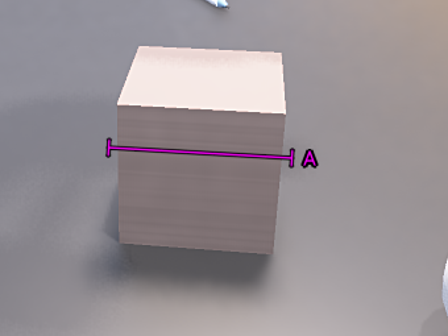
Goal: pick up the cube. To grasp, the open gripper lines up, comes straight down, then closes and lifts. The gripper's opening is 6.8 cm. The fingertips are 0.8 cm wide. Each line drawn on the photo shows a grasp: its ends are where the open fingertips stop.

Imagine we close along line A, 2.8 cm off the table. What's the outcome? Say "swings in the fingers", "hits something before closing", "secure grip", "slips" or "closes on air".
secure grip
